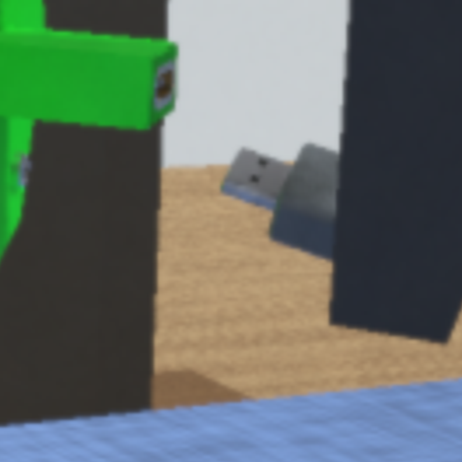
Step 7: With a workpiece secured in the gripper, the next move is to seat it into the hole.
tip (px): (230, 169)
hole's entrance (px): (164, 85)
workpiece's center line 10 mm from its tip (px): (310, 197)
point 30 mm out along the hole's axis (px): (416, 108)
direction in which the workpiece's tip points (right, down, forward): [-0.94, -0.34, -0.04]
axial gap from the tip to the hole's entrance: 8.3 mm
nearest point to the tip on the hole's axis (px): (234, 91)
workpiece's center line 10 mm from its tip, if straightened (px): (313, 177)
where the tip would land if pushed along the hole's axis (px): (160, 162)

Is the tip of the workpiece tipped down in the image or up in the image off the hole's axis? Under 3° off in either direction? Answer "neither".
up

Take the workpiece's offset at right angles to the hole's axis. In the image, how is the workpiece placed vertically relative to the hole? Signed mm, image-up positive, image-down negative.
-9.2 mm

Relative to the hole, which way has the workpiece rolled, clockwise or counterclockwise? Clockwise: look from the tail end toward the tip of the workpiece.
counterclockwise
